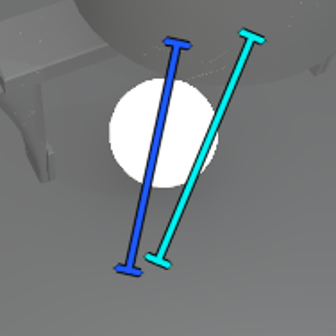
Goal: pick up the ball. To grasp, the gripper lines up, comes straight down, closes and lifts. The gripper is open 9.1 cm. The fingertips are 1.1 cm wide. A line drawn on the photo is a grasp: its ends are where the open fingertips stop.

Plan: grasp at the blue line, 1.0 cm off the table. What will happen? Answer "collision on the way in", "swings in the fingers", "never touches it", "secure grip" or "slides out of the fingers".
secure grip
